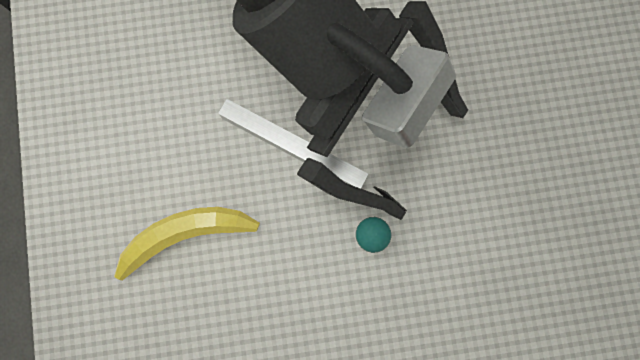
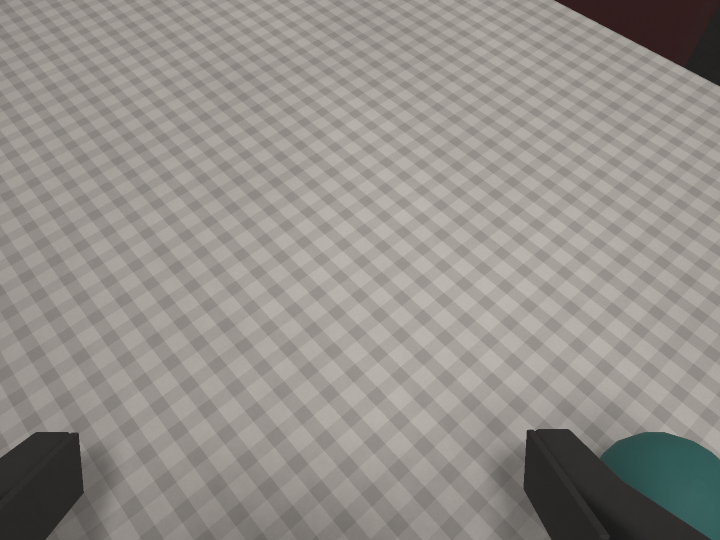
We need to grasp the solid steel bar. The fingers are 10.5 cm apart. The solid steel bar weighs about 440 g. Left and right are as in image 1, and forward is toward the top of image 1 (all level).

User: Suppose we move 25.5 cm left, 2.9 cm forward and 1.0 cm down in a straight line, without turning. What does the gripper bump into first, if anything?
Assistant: Nothing
